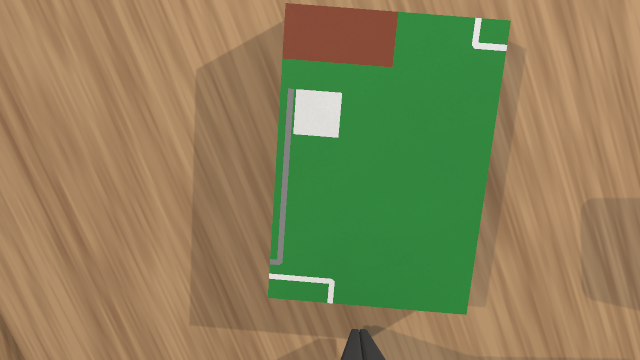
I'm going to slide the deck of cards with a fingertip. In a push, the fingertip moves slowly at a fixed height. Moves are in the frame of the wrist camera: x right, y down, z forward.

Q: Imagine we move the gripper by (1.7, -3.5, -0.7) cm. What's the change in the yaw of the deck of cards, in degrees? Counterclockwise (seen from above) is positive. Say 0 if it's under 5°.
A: 13

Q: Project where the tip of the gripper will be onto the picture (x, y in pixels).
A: (411, 248)

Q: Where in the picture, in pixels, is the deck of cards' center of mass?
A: (378, 164)
